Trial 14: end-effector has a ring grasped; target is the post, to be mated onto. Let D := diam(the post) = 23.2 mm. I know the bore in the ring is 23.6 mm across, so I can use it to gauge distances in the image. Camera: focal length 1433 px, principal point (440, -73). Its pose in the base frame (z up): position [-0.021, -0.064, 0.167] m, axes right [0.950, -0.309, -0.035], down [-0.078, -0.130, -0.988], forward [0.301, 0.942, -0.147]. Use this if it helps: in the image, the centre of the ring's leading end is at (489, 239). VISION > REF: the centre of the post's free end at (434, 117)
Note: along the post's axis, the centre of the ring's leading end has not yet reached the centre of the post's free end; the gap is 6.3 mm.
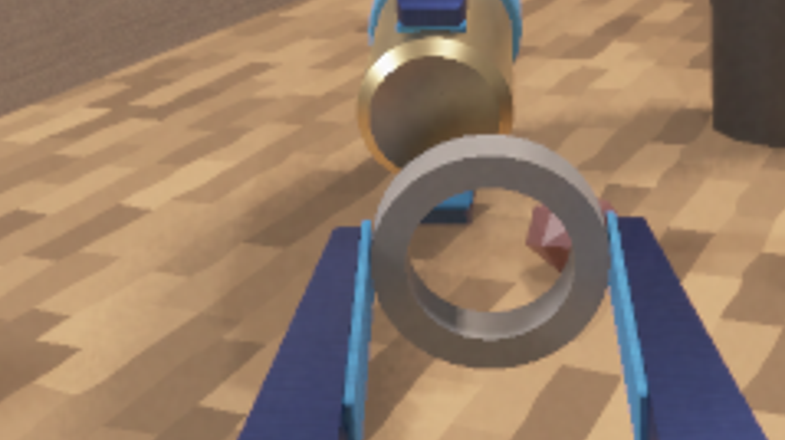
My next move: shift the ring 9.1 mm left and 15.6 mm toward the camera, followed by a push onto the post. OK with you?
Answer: No. Tilt the ring's tail end 2 degrees toward the camera, pivoting on its leading end. Then make that move, and guide it straight on.
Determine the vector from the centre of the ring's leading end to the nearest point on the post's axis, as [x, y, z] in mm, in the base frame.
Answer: [-7.7, 1.1, 16.3]
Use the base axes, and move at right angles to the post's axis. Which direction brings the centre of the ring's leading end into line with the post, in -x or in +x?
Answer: -x
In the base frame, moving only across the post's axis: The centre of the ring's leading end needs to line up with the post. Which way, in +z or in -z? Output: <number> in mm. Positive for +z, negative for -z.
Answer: 16.3
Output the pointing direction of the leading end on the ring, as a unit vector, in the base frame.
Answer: [0.32, 0.94, 0.14]
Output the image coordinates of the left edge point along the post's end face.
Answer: (368, 113)
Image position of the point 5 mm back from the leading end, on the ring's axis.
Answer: (490, 257)
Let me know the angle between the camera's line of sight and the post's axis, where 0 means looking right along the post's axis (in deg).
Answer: 22 degrees
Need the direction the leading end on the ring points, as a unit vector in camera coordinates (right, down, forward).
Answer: [0.01, -0.29, 0.96]
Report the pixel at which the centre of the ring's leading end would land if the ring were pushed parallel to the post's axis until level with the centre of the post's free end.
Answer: (489, 220)
